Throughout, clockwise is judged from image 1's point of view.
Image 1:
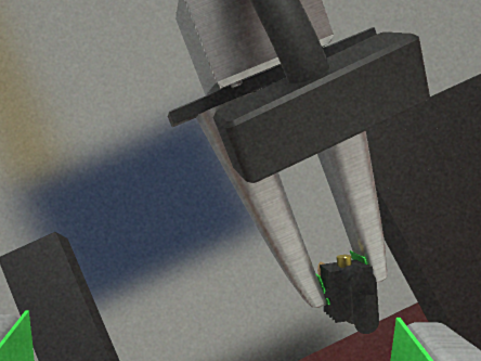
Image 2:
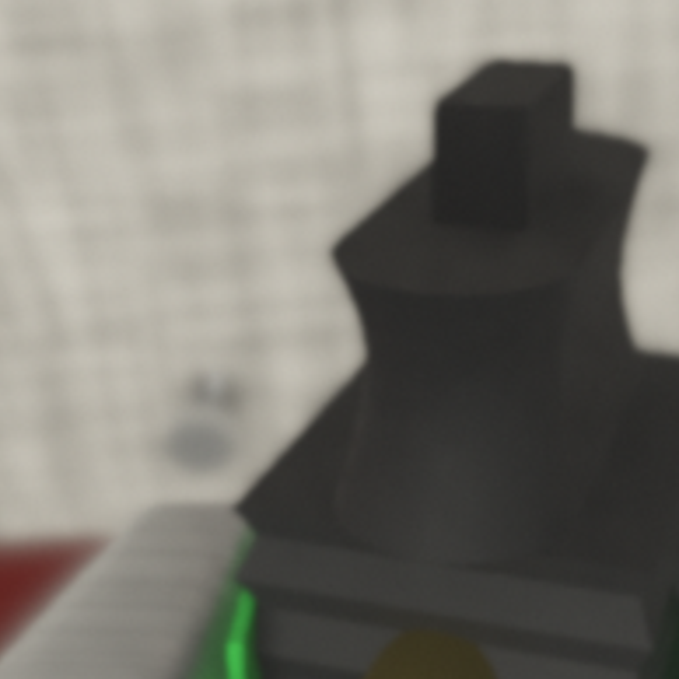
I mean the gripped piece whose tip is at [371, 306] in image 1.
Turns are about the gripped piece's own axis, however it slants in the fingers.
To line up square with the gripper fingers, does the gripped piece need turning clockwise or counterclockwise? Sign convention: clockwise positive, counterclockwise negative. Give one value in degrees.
-15
